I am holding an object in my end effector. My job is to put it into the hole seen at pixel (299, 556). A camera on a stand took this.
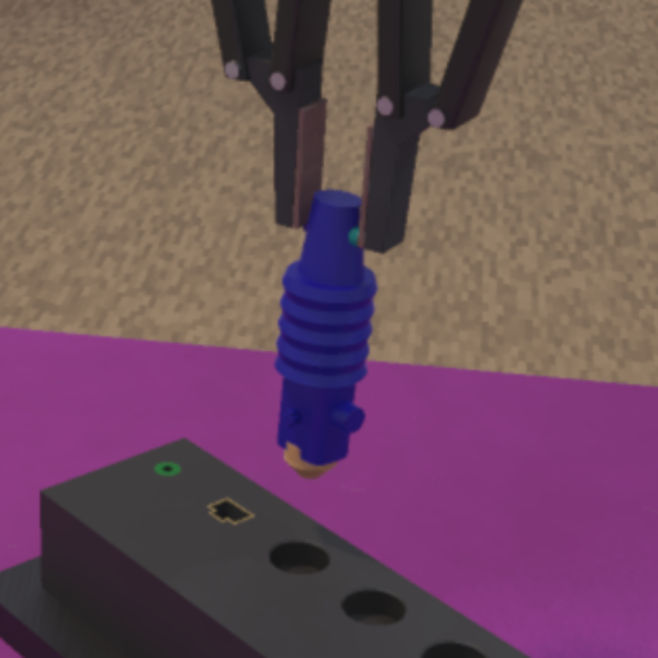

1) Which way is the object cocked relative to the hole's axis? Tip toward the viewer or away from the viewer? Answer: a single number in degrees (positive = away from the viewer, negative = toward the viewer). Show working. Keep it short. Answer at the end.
If it were straight, the object would be seen about 60° from end-on
It's seen about 62° from end-on
Its top leans 62 - 60 = 2° away from the viewer, so its tip points toward the viewer
So: -2

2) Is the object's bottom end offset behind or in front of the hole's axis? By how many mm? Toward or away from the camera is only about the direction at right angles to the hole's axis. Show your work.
Tip at [309, 473], hole at [299, 556]
Gap along the axis ≈ 19.9 mm
Pushed straight in, it lands at [305, 528]
Its miss has a component of 28.4 px away from the viewer
Scale that way ≈ 1.75 px/mm
Offset = 28.4 / 1.75 = 16.2 mm
So: behind, 16.2 mm
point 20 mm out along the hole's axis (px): [303, 500]
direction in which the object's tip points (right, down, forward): [-0.04, 0.86, 0.51]
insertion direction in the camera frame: [-0.01, 0.84, 0.54]
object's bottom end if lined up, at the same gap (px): [303, 500]
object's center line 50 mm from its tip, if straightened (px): [321, 324]
